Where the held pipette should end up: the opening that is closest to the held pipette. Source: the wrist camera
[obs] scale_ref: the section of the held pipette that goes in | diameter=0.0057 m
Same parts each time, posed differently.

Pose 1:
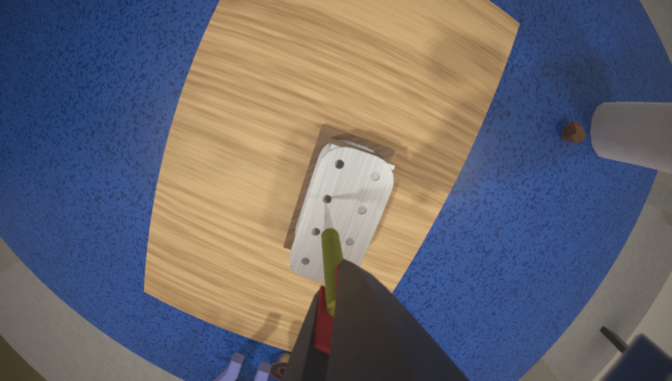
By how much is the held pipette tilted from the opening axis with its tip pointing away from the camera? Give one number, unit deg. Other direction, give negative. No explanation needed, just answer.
-4.3
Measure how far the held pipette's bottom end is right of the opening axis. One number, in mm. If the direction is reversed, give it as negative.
-1.1
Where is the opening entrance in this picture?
(327,199)
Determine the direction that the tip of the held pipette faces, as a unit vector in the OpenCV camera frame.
[-0.08, -0.35, 0.93]

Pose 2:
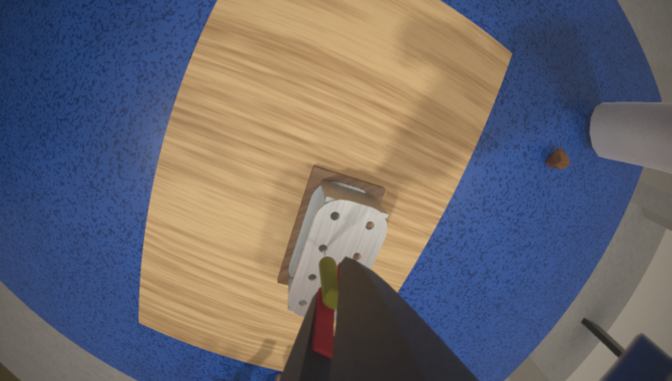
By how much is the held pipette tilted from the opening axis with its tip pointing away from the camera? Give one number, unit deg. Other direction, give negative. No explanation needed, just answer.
19.8
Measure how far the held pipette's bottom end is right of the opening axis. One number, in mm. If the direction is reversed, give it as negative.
0.2
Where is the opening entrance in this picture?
(323,248)
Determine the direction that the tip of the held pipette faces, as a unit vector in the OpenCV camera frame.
[-0.08, 0.05, 1.00]

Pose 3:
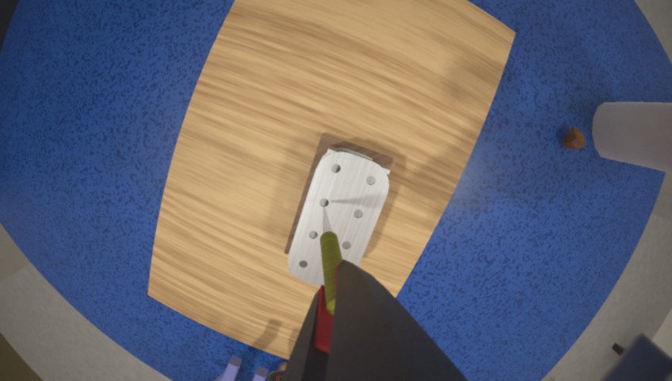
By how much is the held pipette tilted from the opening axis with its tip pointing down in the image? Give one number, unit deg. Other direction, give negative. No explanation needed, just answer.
-5.6
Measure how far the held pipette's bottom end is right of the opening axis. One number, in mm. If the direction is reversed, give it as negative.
0.2
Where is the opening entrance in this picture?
(324,202)
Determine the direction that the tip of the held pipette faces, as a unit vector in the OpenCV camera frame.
[-0.10, -0.30, 0.95]

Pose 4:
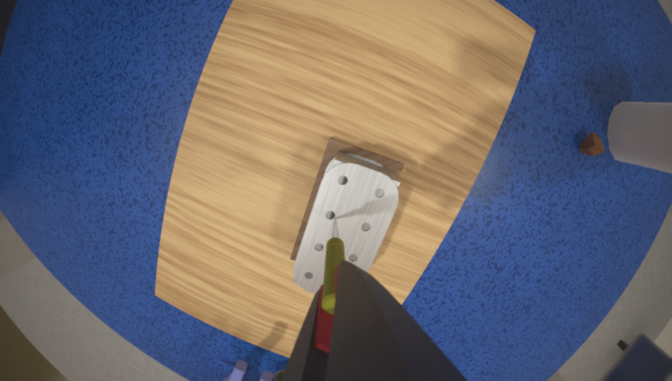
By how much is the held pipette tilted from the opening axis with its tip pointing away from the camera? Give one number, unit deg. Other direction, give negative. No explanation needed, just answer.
3.4
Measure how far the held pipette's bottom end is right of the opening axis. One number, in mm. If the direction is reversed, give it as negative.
3.5
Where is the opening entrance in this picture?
(330,215)
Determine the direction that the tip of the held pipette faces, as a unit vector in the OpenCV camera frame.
[0.00, -0.21, 0.98]

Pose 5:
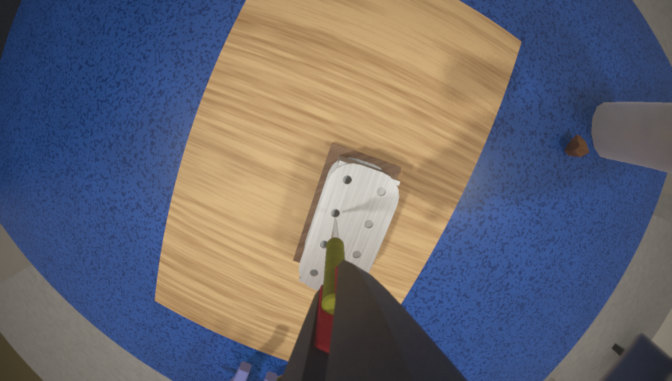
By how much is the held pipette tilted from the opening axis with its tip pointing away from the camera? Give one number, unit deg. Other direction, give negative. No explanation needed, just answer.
0.0
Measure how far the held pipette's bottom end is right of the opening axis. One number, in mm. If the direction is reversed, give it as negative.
0.0
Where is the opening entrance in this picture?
(335,213)
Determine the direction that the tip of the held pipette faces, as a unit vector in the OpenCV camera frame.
[0.00, -0.21, 0.98]

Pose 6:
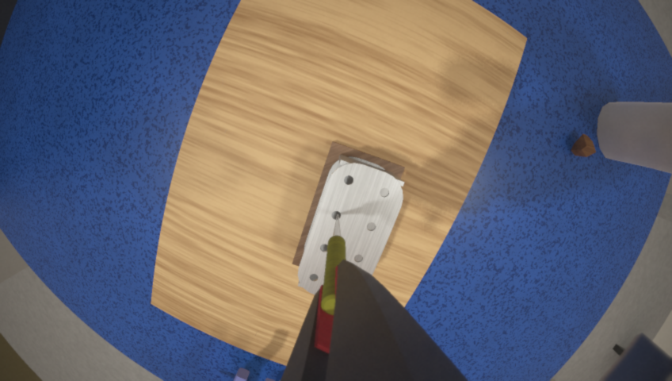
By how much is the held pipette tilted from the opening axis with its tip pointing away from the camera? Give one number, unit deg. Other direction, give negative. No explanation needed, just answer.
-1.6
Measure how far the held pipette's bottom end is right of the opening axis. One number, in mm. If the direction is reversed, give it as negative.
1.0
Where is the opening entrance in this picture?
(336,215)
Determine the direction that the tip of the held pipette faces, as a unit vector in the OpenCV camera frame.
[0.02, -0.24, 0.97]

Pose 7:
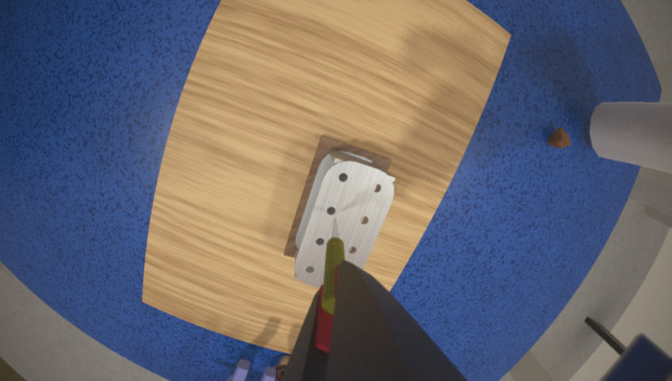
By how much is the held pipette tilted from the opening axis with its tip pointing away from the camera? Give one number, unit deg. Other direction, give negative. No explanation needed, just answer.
6.3
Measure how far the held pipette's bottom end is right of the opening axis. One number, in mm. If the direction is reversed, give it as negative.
1.4
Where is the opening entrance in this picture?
(331,211)
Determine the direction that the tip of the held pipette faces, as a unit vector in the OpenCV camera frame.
[0.00, -0.21, 0.98]

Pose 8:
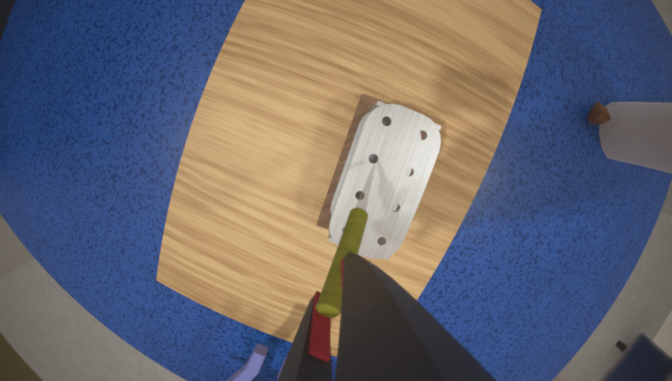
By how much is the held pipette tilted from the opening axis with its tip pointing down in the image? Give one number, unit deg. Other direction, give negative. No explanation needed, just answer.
-25.2
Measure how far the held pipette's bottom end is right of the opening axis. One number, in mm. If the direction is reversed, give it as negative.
-0.6
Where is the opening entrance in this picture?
(373,158)
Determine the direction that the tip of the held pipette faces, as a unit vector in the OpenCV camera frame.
[0.27, -0.60, 0.76]
